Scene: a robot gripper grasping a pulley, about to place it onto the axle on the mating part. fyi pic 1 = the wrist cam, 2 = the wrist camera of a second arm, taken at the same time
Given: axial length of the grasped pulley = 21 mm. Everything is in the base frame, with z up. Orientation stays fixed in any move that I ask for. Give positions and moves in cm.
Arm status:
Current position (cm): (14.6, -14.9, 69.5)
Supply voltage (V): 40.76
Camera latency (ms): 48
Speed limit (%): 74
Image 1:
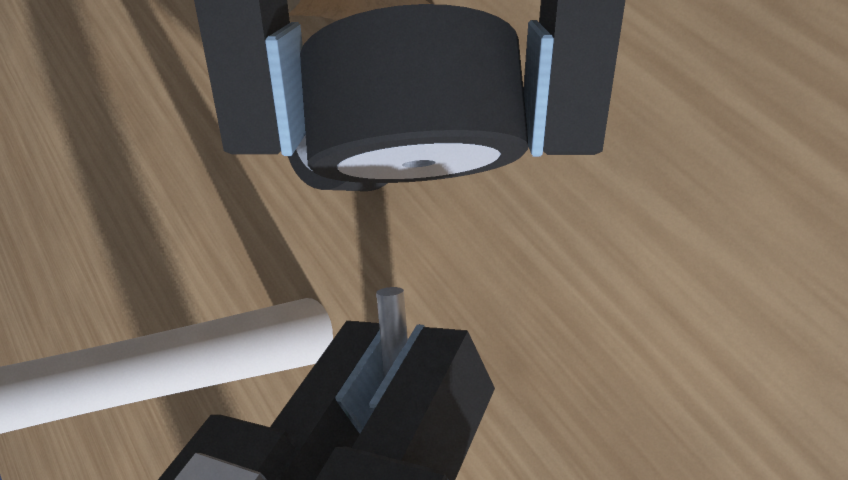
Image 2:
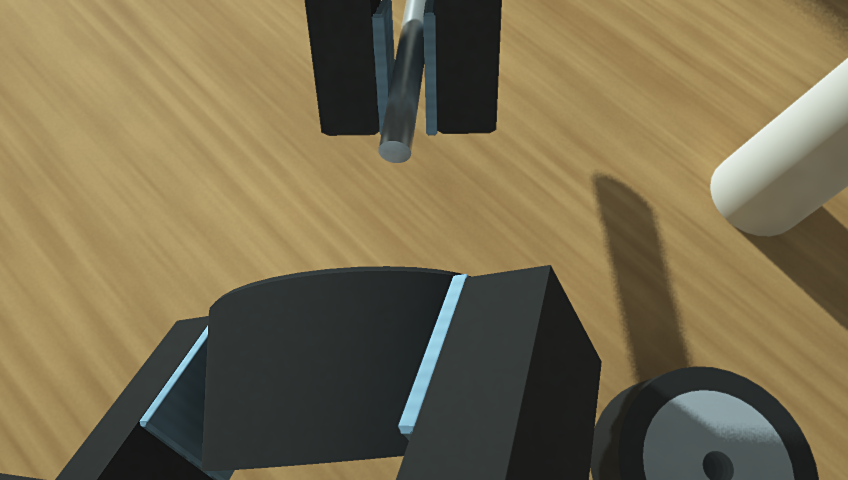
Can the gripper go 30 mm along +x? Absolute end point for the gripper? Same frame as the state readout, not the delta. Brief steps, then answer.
Now at (14.6, -14.9, 69.5)
Move by (3.0, 0.0, 0.0)
x: 14.6 + 3.0 = 17.6
y: -14.9 + 0.0 = -14.9
z: 69.5 + 0.0 = 69.5
Final answer: (17.6, -14.9, 69.5)
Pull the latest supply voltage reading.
40.76 V
